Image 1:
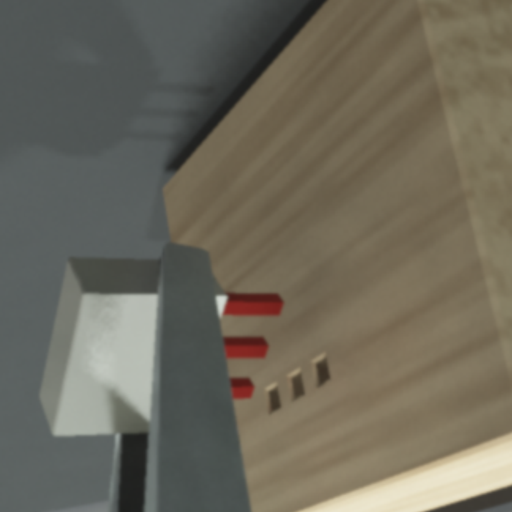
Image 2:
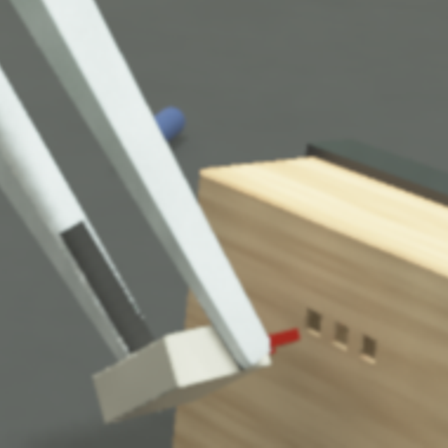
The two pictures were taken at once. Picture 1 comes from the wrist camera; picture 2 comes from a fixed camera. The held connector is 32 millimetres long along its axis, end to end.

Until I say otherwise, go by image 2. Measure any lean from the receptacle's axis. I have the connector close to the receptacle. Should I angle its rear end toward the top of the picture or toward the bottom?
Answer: Top
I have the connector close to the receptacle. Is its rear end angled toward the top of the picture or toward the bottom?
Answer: Bottom
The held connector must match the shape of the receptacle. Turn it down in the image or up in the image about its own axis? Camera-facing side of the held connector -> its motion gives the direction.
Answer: down
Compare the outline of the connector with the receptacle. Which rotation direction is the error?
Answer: Counterclockwise
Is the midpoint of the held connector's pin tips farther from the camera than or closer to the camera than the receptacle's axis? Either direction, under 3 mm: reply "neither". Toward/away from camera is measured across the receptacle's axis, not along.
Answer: farther
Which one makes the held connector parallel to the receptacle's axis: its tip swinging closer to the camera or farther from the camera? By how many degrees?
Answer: 0.8° closer
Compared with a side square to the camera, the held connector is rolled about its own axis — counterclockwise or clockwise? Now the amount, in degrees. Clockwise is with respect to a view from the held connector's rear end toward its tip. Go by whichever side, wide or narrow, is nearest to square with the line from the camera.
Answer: 8.3° counterclockwise
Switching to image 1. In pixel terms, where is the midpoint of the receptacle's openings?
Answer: (295, 385)
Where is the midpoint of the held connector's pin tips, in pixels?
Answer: (264, 347)
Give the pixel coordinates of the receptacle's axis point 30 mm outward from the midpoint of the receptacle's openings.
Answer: (123, 391)
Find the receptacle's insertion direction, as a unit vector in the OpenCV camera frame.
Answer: [0.91, -0.01, 0.41]
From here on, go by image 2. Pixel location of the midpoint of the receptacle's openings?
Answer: (339, 335)
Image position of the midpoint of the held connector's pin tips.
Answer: (271, 347)
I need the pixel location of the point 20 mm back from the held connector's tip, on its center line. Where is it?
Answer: (188, 368)
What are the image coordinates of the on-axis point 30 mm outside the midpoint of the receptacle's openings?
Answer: (215, 359)
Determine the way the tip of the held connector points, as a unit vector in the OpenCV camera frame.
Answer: [0.71, 0.00, 0.71]
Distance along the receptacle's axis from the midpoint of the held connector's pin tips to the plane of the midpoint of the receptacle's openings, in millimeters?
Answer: 10 mm
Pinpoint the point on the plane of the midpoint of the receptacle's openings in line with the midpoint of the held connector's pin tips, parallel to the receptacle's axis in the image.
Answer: (309, 340)
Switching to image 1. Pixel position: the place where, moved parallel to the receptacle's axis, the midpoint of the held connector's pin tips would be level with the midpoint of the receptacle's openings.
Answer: (318, 346)
